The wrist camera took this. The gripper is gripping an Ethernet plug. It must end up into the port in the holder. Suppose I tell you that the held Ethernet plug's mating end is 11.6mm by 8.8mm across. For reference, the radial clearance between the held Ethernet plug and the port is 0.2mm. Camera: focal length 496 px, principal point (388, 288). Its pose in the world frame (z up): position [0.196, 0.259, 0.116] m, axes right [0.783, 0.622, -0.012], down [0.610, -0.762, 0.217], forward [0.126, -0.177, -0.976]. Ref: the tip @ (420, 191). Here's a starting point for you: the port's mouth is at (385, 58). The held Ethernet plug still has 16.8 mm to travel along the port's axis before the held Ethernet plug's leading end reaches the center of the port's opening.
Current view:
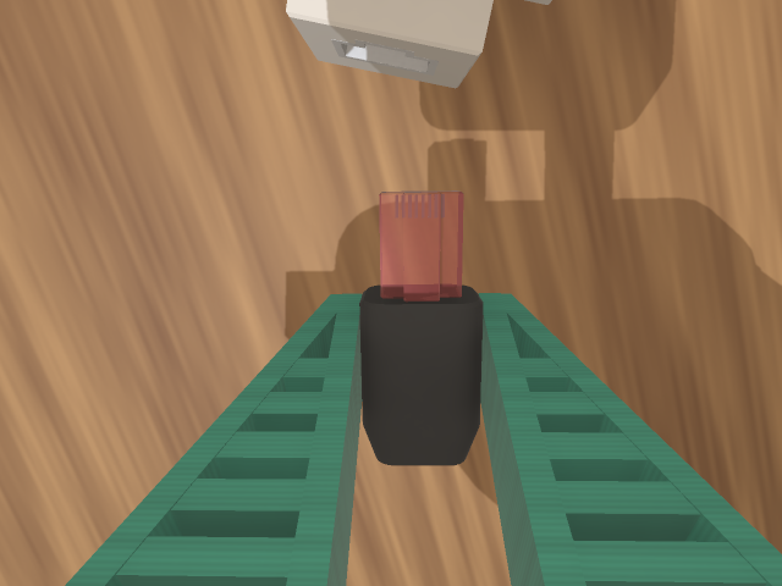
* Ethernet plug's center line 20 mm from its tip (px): (420, 325)
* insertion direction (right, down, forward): [0.19, -0.96, -0.22]
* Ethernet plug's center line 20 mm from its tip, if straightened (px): (393, 322)
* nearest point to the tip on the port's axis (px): (364, 180)
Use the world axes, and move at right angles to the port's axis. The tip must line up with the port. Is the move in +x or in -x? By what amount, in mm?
7 mm -x
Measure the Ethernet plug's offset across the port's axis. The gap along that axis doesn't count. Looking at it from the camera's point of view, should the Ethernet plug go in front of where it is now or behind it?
behind
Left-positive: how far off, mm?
-8 mm
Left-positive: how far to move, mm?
8 mm
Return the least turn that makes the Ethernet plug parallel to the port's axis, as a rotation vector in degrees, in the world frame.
[0, 0, -12]
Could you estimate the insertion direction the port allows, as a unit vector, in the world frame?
[-0.46, 0.89, 0.00]
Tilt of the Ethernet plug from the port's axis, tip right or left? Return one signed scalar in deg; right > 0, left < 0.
-11.6
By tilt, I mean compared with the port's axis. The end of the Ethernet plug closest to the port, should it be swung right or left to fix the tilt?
It should be swung right.
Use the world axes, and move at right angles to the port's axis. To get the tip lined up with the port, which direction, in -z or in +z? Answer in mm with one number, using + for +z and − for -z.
-1
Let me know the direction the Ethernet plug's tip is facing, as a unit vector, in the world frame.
[-0.63, 0.77, 0.00]
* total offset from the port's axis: 8 mm
